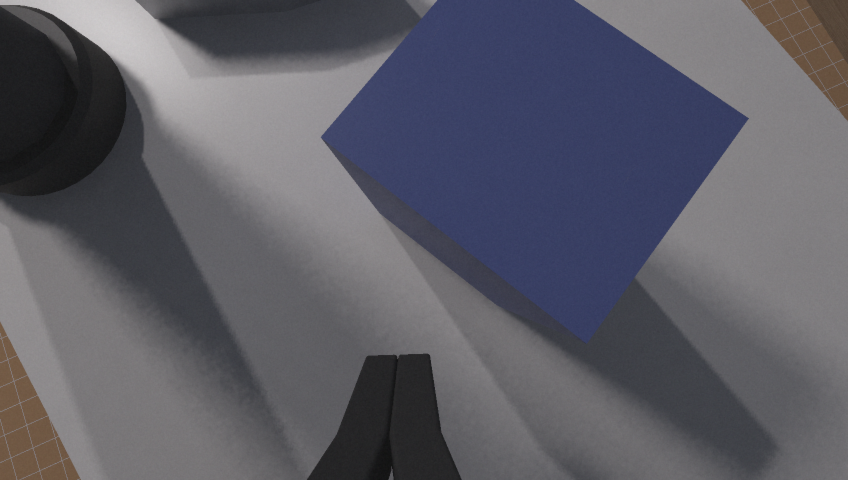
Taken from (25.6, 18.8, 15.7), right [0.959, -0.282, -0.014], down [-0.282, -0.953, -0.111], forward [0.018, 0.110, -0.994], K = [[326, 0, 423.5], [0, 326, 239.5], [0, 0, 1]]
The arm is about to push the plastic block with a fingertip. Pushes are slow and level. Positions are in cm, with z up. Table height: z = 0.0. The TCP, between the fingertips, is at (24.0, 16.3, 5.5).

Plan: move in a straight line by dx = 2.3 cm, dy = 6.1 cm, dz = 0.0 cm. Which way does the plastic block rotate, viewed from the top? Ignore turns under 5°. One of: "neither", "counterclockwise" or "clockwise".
clockwise
